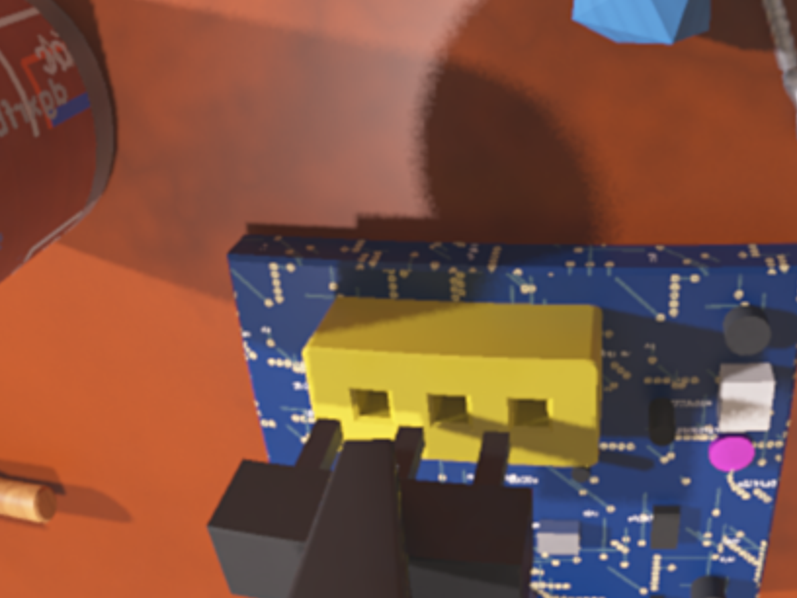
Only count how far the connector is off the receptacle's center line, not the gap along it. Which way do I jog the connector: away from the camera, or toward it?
away

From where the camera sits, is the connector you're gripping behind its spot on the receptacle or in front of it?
In front

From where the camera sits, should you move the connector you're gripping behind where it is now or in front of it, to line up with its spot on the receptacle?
Behind

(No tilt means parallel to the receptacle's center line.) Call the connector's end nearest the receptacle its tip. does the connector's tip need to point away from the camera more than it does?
yes

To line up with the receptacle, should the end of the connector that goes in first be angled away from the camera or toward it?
away

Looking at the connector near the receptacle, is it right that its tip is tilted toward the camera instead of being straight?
Yes

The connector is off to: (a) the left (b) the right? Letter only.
a

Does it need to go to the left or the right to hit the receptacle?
right

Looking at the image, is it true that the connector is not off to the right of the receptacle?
Yes
